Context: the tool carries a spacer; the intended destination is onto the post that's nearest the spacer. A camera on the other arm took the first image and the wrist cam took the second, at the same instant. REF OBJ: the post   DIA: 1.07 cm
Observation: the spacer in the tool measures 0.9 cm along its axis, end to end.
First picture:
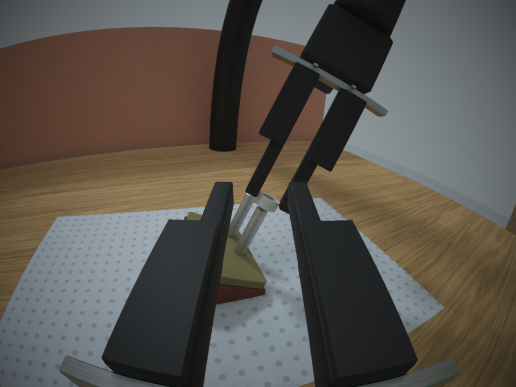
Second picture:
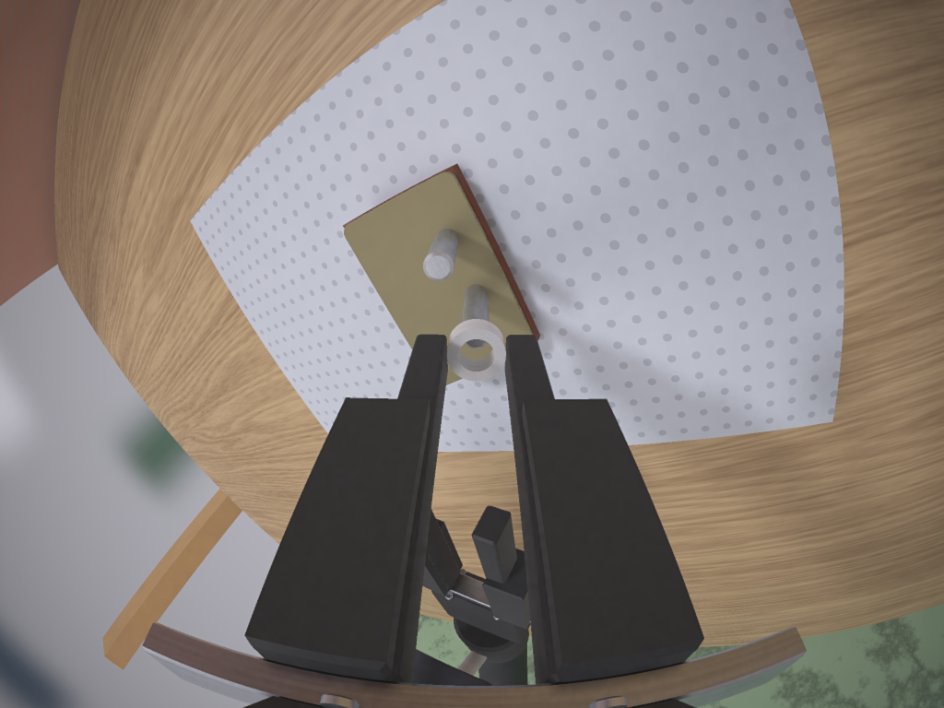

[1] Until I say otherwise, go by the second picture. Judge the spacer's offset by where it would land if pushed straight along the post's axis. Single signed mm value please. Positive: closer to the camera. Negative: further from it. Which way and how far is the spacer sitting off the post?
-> -2
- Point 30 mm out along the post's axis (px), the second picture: (475, 379)
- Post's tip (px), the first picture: (262, 208)
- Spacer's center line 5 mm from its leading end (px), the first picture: (267, 201)
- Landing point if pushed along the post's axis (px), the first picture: (263, 208)
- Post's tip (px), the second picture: (475, 337)
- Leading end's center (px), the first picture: (264, 206)
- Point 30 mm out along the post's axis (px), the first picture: (279, 177)
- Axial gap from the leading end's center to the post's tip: 3 mm
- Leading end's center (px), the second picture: (476, 344)
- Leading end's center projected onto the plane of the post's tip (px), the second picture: (476, 341)
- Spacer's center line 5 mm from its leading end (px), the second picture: (476, 350)
